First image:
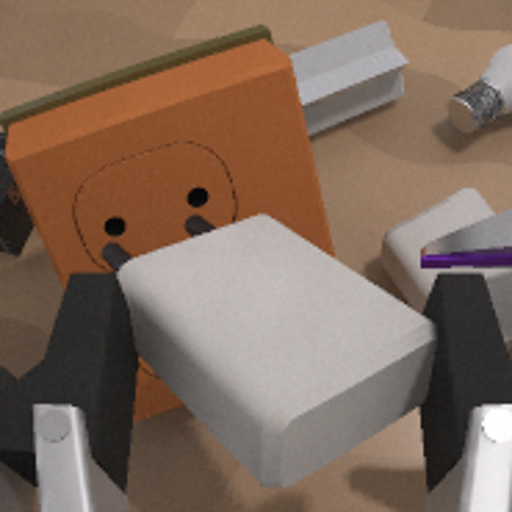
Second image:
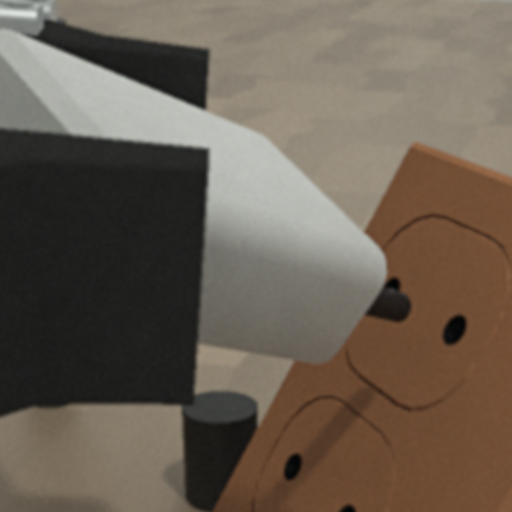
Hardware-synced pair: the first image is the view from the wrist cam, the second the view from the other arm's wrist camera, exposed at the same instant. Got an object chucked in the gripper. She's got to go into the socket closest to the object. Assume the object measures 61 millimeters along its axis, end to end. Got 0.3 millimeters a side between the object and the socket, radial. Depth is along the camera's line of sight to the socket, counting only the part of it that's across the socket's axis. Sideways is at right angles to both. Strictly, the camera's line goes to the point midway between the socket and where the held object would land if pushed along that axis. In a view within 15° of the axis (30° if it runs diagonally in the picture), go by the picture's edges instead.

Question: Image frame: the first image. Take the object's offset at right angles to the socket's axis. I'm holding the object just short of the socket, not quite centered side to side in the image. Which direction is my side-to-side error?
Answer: Leftward.
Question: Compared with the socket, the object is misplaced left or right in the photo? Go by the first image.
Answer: Left
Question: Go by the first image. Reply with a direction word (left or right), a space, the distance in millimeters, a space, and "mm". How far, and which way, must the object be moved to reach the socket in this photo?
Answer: right 2.4 mm
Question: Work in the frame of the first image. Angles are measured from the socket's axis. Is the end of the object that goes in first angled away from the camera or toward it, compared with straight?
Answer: toward
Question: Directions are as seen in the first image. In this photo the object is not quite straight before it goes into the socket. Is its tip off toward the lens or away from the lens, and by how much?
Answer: Toward the lens, 6.8°
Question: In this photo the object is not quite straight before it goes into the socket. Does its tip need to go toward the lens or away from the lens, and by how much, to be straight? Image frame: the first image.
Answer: Away from the lens, 6.8°
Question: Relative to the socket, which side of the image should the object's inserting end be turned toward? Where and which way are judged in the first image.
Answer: Right
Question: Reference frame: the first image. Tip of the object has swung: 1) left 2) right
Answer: 1
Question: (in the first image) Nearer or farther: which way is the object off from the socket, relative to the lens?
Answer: Nearer
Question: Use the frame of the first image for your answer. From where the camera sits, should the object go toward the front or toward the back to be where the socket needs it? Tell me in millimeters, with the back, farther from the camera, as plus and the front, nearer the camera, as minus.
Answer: +1.0 mm
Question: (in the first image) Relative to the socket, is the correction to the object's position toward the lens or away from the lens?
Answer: Away from the lens
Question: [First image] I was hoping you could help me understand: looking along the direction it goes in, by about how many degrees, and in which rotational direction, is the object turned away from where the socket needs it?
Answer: 13.5° clockwise
